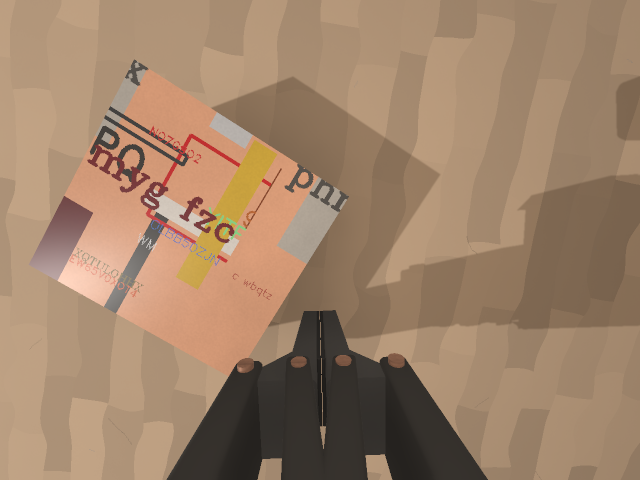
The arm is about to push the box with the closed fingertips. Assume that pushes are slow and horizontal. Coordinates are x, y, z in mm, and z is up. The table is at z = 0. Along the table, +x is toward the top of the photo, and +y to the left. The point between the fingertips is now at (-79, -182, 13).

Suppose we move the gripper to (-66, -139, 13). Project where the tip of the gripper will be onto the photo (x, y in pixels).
(228, 308)

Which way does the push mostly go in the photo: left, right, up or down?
left

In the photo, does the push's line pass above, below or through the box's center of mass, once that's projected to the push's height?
Below it

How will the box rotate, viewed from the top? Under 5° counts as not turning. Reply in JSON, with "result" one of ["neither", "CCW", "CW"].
{"result": "CW"}

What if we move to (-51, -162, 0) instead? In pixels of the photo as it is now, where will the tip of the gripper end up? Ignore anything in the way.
(280, 270)
